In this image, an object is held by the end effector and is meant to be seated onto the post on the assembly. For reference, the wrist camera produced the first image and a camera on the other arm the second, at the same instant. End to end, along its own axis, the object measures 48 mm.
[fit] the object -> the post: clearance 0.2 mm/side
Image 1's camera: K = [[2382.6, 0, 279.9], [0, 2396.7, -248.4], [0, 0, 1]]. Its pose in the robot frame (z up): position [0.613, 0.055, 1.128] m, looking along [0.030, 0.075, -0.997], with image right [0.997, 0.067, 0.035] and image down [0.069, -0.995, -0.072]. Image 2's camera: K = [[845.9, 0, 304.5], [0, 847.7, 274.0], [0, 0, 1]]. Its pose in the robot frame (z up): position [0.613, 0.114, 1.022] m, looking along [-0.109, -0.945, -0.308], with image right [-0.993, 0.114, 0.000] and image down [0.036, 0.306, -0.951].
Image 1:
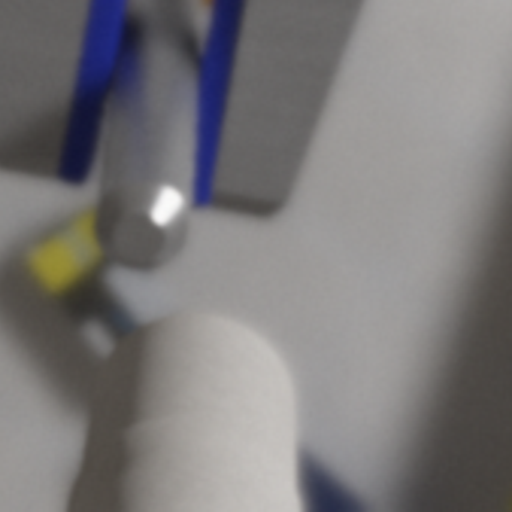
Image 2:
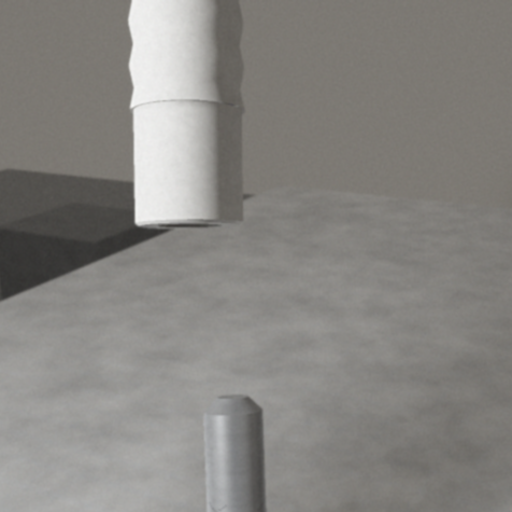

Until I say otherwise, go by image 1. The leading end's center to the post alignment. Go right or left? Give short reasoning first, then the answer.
Leading end at [193, 403], post at [139, 237]
Gap along the axis ≈ 17.4 mm
Pushed straight on, it lands at [200, 254]
Its miss has a component of 62.0 px right
Scale that way ≈ 16.79 px/mm
Offset = 62.0 / 16.79 = 3.7 mm
Answer: left
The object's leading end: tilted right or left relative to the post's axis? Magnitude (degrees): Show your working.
Leading end at [193, 403]
10 mm back along its center line: [184, 507]
If it were straight, that would be at [188, 509]
The difference has a component of 4.0 px left
At about 20.62 px/mm, that's 4.0 / 20.62 = 0.2 mm
Its back end leans asin(0.2 / 10) = 1° that way, so its leading end points right
Answer: 1° right
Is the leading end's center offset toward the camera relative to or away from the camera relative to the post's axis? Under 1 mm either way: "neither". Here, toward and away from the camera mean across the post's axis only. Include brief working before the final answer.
Image 1: leading end at [193, 403], post at [139, 237]
Image 2: leading end at [190, 225], post at [232, 396]
Let g be the gap along the axis, d the offset away from image 1's camera, and s the offset to the right in image 1
s ≈ 3.7 mm
In image 1 it looks 8.2 mm out along the axis: 0.44 g + 0.9 d - 0.03 s = 8.2
In image 2 it looks 17.3 mm out along the axis: 0.99 g + 0.13 d = 17.3
Solving: g = 17.4 mm, d = 0.7 mm
Answer: neither
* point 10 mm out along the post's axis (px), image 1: [131, 317]
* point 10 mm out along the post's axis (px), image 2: [229, 297]
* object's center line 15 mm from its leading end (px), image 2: [187, 77]
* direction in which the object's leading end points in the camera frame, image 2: [0.02, 1.00, 0.00]
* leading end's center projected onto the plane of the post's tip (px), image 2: [196, 397]
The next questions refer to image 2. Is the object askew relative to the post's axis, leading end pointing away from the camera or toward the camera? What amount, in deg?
0°
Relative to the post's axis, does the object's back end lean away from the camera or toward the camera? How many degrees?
0°
